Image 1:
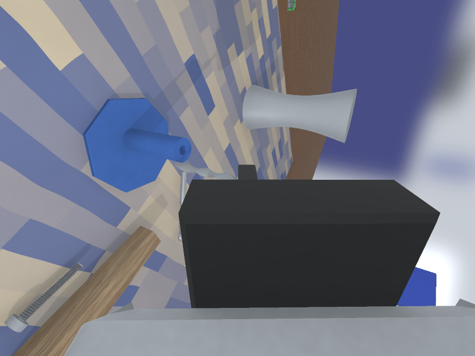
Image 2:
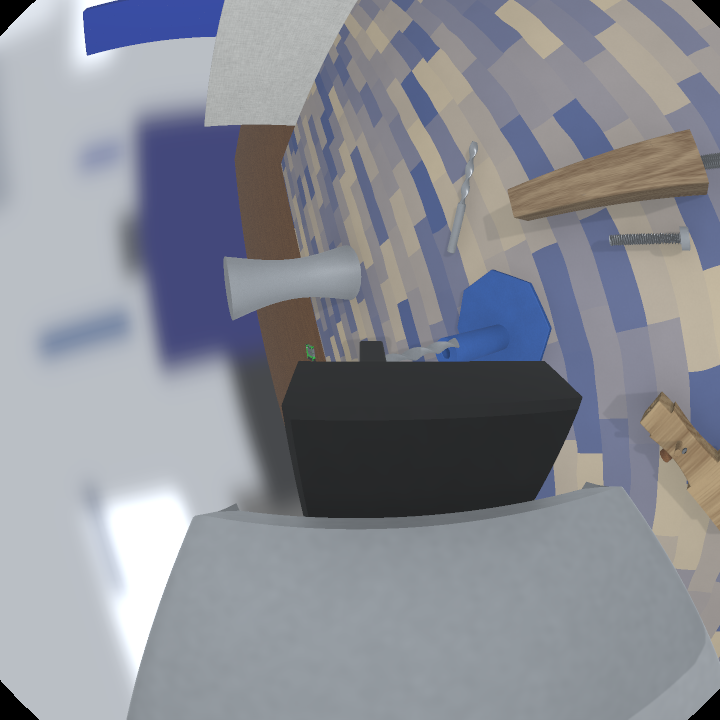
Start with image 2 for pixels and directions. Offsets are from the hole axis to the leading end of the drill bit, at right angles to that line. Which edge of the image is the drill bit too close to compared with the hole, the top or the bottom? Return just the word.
top
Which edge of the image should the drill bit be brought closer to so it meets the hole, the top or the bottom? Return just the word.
bottom
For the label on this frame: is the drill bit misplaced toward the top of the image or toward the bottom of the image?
Top
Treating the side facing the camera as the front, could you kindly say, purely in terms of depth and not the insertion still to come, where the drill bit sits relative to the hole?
In front of it
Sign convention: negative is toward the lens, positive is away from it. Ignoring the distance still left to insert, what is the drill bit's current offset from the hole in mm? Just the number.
-9.1
